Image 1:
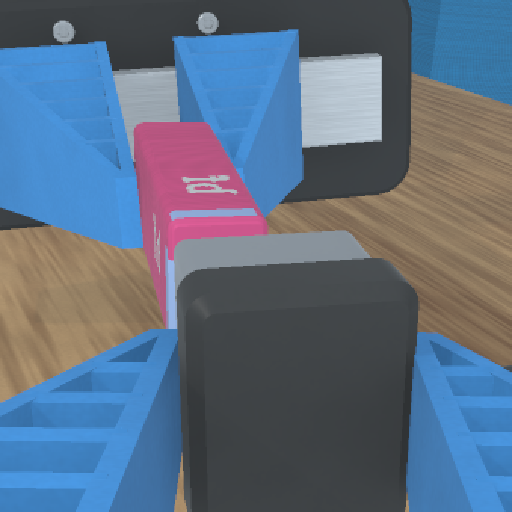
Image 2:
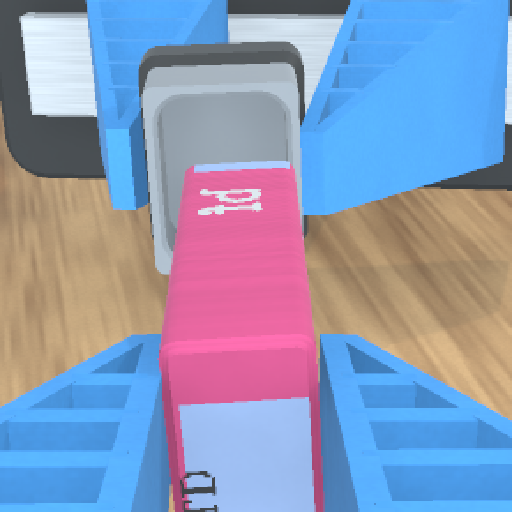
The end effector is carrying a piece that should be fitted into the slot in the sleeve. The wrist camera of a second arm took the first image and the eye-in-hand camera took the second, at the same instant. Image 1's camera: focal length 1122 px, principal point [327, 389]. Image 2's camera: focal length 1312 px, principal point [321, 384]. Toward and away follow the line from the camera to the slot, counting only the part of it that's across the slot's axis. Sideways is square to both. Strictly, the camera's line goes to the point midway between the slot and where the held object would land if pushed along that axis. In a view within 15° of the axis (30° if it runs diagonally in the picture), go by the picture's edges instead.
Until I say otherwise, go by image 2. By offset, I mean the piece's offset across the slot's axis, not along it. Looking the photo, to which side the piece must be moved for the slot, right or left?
Left
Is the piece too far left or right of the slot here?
right
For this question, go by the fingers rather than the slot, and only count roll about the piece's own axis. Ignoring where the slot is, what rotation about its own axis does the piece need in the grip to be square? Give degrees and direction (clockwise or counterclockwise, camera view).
4° clockwise
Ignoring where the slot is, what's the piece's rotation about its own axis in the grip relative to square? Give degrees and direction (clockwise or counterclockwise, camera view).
4° counterclockwise
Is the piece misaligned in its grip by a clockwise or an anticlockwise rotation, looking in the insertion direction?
Anticlockwise
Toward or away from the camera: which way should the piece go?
Toward the camera
